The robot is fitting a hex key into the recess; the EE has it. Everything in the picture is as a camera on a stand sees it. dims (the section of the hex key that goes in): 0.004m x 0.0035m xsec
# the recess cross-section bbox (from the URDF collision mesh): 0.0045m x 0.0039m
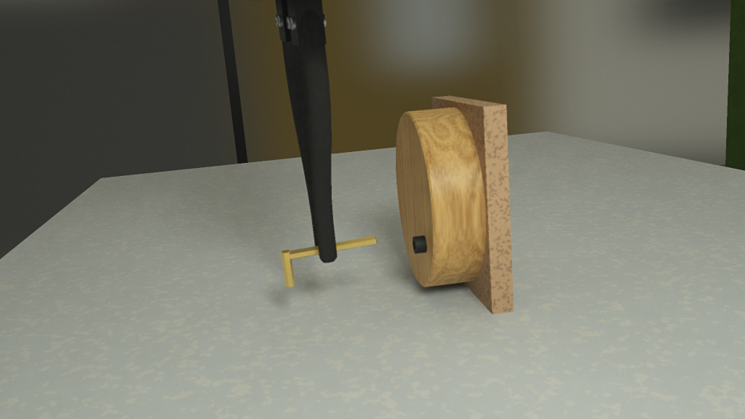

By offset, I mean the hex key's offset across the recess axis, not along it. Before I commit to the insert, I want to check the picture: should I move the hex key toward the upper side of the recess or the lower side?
Move it toward the lower side in the picture.

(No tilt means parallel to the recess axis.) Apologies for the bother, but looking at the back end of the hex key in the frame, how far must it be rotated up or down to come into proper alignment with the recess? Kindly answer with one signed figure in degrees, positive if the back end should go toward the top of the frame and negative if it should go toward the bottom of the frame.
+3.5°

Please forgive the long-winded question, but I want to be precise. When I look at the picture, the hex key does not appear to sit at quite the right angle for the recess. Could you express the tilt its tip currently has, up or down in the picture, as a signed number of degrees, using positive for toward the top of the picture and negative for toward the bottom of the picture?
+3.5°

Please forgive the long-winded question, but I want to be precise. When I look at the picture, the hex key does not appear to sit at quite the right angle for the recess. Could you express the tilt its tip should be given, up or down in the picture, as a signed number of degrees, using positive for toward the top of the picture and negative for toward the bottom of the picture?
-3.5°

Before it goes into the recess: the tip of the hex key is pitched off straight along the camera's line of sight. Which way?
Away from the lens

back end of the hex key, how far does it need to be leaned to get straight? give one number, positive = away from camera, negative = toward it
+5.4°

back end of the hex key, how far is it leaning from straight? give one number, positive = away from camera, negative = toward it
-5.4°
